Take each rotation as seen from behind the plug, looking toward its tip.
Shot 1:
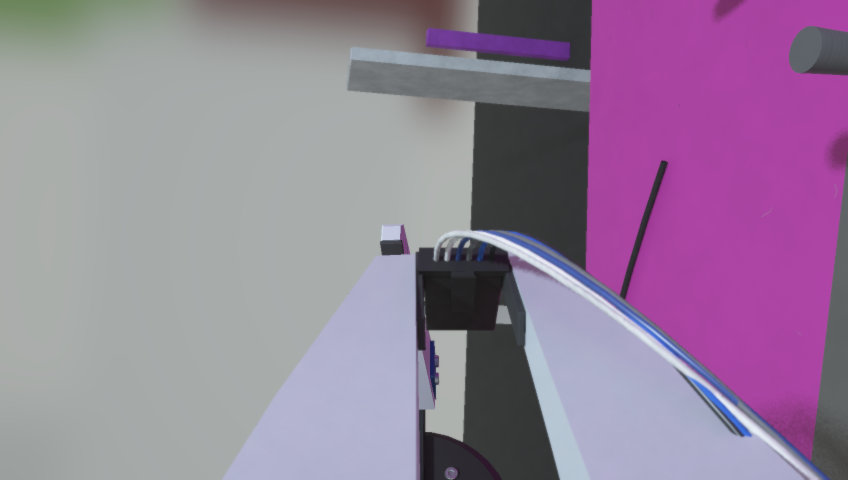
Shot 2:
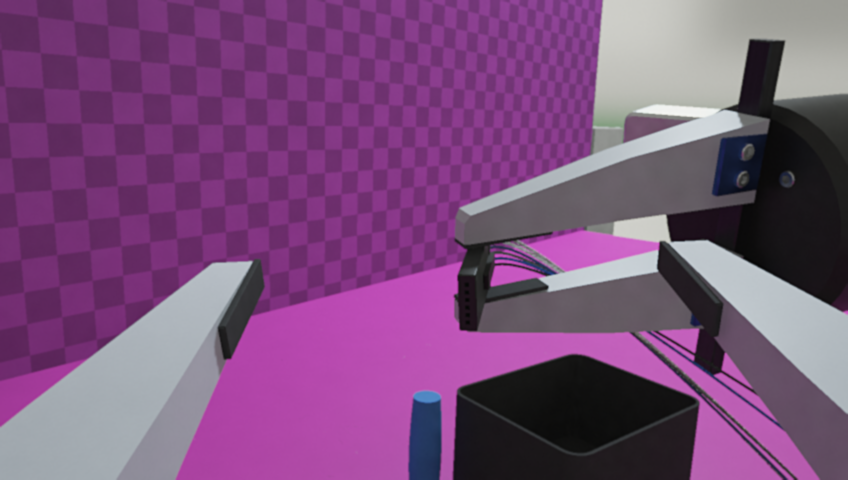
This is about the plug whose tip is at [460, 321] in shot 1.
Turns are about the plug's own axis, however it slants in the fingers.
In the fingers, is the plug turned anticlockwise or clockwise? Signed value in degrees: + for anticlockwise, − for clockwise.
-3
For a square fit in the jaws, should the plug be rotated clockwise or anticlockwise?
anticlockwise
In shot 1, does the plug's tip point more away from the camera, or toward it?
away
